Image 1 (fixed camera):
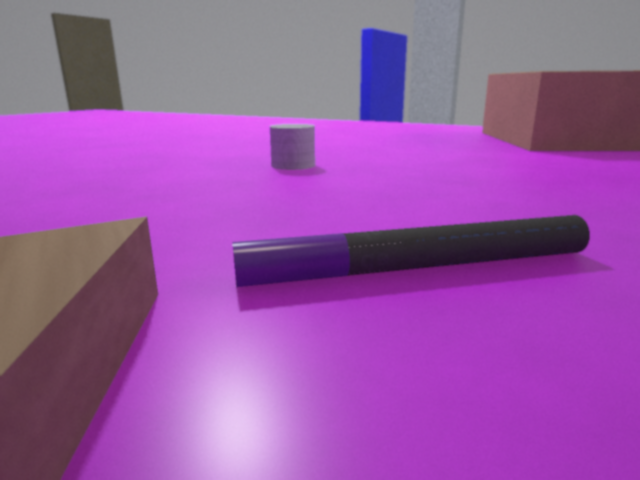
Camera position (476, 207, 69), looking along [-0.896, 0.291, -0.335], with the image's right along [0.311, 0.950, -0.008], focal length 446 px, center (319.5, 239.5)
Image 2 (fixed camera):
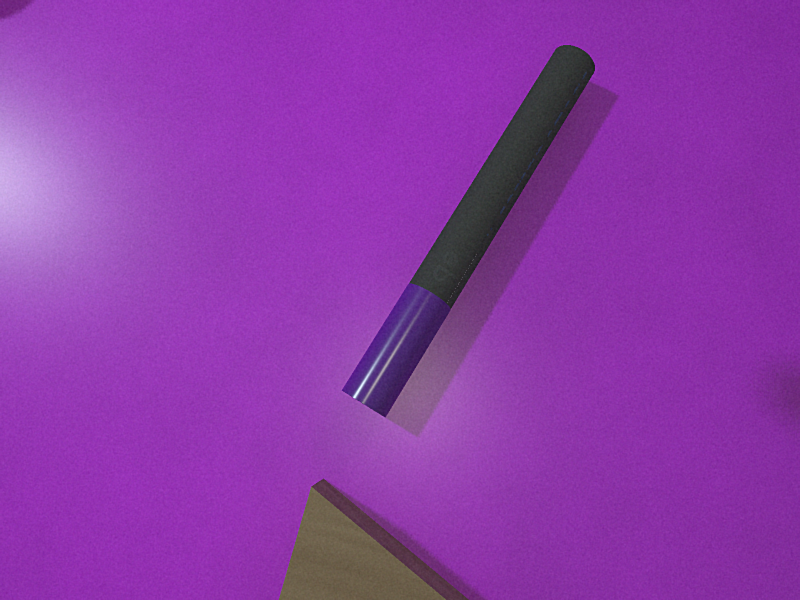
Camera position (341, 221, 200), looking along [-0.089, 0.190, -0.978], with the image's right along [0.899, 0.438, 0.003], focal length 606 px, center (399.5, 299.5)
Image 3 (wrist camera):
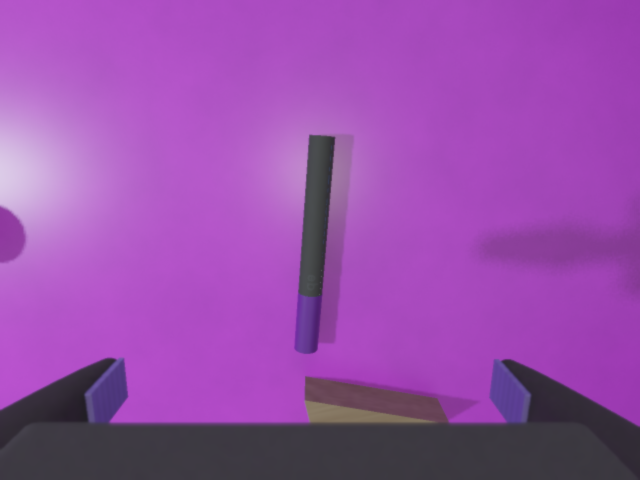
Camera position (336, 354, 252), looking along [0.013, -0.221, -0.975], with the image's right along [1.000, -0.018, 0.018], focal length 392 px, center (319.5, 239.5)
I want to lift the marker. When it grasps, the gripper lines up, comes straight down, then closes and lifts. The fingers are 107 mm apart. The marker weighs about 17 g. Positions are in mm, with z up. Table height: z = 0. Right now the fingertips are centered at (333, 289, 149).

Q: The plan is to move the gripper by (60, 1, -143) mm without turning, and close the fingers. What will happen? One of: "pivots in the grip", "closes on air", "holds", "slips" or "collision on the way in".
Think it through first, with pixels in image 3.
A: Open fingertips: (321, 249) and (485, 250)
Their height above the table: 6 mm
Way in: a finger hits the marker at (314, 246).
Answer: collision on the way in

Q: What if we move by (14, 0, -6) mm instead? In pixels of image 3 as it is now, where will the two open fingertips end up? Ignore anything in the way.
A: (182, 365) and (528, 366)
